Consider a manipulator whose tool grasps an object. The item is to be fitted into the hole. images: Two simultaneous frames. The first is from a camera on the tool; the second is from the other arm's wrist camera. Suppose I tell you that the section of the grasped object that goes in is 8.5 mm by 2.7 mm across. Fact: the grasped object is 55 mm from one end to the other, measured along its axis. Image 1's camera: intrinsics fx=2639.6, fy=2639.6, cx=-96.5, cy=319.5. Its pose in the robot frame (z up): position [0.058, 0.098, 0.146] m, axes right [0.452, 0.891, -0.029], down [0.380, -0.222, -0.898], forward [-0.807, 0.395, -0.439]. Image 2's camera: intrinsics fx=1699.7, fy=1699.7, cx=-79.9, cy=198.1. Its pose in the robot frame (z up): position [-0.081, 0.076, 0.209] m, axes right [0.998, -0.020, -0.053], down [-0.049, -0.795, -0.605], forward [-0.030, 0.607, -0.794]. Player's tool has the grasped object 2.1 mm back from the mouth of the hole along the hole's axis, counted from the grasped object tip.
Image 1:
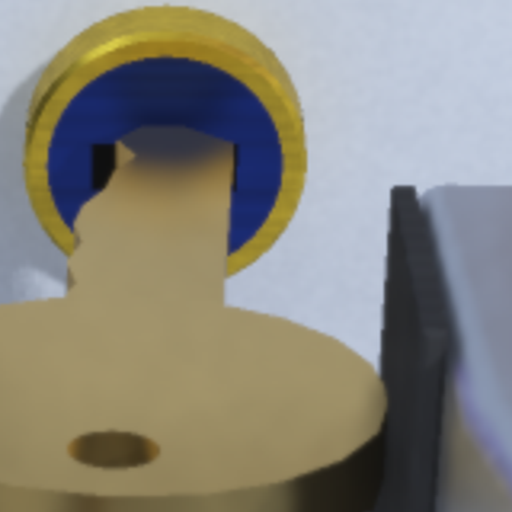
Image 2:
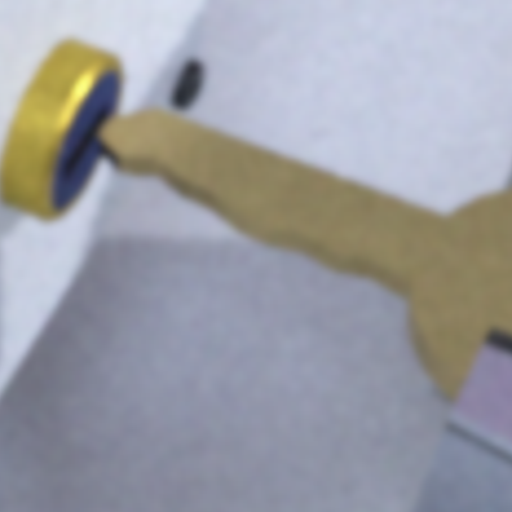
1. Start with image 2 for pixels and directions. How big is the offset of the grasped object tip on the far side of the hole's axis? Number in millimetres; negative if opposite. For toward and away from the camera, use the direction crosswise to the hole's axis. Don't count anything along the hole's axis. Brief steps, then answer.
Image 2: tip at (105, 135), hole at (86, 140)
Image 1: tip at (163, 148), hole at (164, 167)
Let g be the gap along the axis, d the offset away from image 2's camera, and s the offset downward in image 2
s ≈ -1.2 mm
In image 2 it looks 1.5 mm out along the axis: 0.96 g + 0.27 d = 1.5
In image 1 it looks -1.1 mm out along the axis: 0.39 g + 0.75 d + 0.53 s = -1.1
Solving: g = 2.0 mm, d = -1.7 mm
Answer: -1.7
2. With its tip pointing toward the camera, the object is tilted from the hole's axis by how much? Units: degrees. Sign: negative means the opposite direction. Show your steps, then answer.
If it were straight, the object would be seen about 75° from end-on
It's seen about 69° from end-on
Its back end leans 75 - 69 = 6° toward the camera, so its tip points away from the camera
Answer: -6
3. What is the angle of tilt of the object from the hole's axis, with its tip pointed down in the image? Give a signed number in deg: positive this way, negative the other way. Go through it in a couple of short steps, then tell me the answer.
Tip at (105, 135)
30 mm back along its center line: (409, 252)
If it were straight, that would be at (412, 259)
The difference has a component of 5.0 px up in the image
At about 11.52 px/mm, that's 5.0 / 11.52 = 0.4 mm
Its back end leans asin(0.4 / 30) = 1° that way, so its tip points down in the image
Answer: 1
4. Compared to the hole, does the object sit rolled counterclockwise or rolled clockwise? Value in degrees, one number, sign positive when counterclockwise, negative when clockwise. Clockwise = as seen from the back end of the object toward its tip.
-1
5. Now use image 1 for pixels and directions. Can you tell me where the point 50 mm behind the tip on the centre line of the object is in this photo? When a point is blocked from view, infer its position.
(112, 490)
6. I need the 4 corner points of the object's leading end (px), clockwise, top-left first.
(142, 125), (185, 126), (183, 170), (141, 168)
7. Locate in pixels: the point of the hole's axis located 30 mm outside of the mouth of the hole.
(167, 393)
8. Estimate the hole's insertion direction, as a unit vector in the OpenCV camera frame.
[0.08, -0.44, 0.89]
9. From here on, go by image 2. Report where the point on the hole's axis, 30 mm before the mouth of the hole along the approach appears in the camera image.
(386, 263)
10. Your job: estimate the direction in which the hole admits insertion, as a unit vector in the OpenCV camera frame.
[-0.86, -0.38, 0.34]
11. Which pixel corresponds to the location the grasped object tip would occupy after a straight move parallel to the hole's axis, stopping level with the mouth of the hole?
(86, 127)
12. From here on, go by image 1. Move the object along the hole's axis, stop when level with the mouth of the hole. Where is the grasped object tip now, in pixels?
(163, 135)
